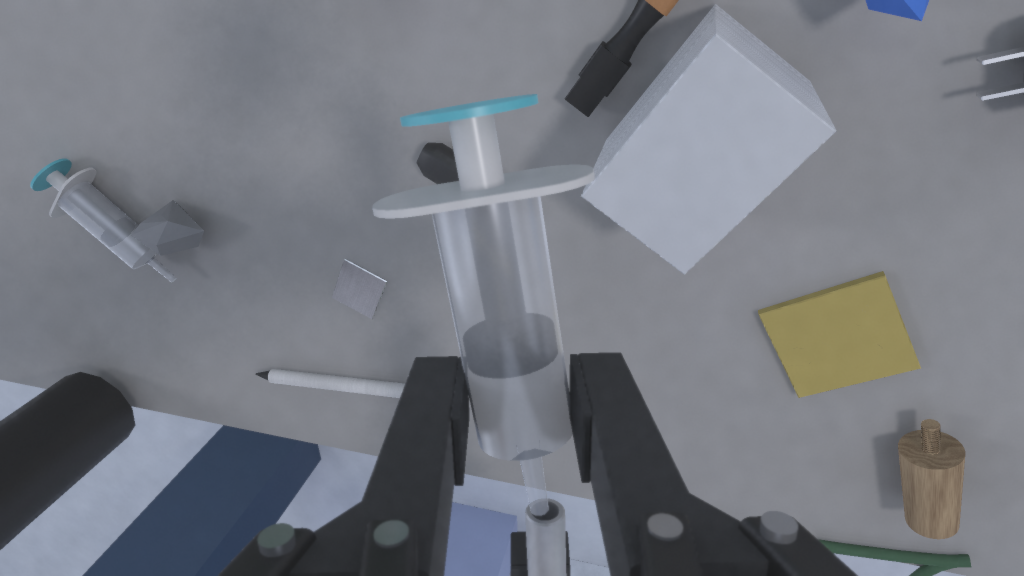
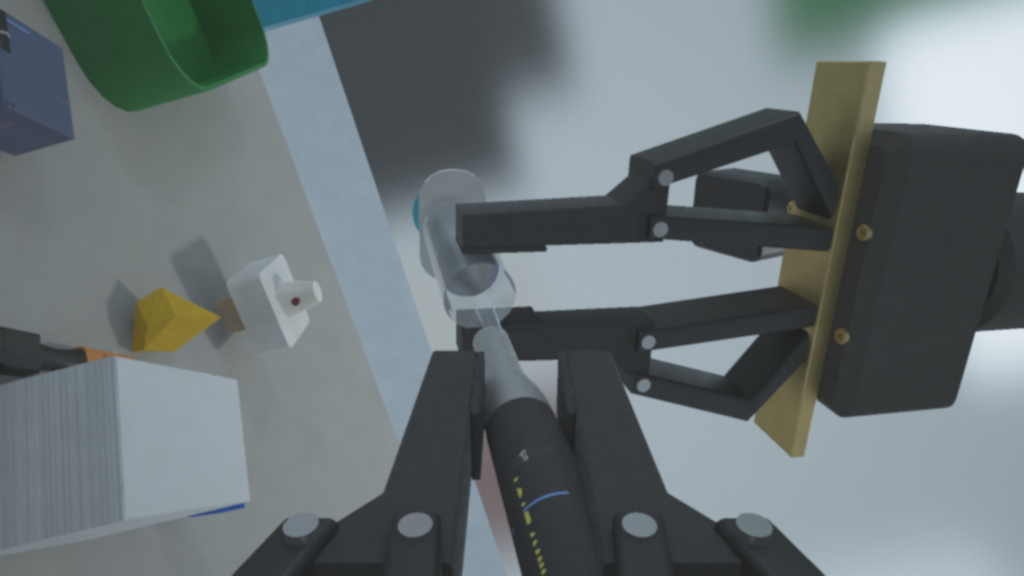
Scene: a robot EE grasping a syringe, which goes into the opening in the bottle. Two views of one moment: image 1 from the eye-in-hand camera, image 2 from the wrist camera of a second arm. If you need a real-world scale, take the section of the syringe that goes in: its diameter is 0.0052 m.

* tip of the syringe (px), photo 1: (539, 509)
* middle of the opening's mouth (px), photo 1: (545, 510)
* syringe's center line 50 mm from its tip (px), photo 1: (504, 308)
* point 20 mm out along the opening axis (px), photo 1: (542, 438)
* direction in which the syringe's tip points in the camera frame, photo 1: [0.16, 0.93, 0.32]
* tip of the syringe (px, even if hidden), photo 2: (495, 334)
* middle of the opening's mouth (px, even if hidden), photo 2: (490, 341)
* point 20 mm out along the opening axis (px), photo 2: (480, 311)
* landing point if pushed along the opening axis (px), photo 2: (496, 336)
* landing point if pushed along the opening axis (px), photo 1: (539, 515)
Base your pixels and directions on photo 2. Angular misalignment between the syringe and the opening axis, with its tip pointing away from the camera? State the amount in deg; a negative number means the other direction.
7
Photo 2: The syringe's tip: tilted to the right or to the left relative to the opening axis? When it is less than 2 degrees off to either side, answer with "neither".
neither
